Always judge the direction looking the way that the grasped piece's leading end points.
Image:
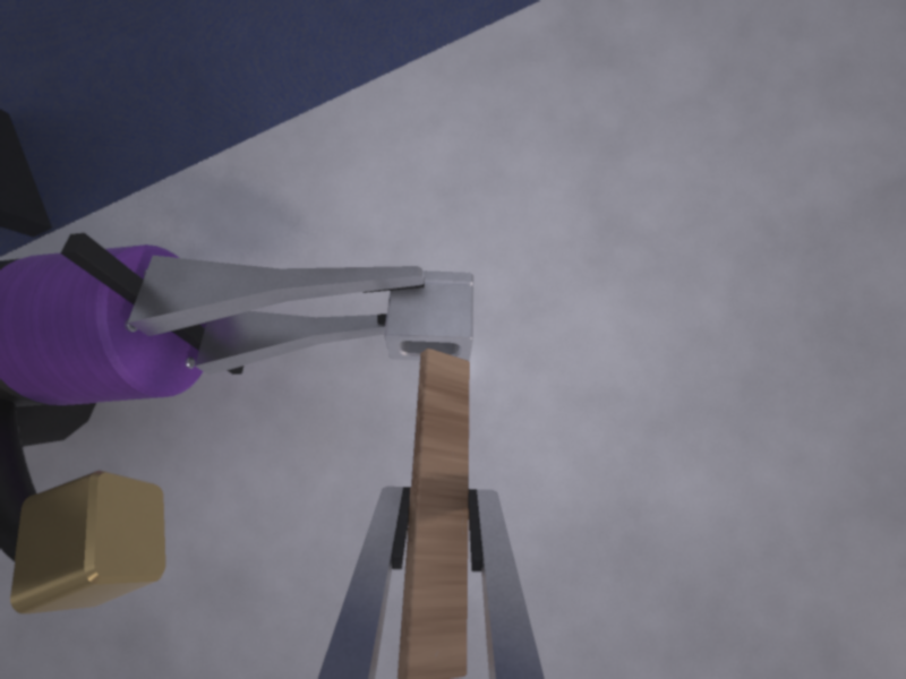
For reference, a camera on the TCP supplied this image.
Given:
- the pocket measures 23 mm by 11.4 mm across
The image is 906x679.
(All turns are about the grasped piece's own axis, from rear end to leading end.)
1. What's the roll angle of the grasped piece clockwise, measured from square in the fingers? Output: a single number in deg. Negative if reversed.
31
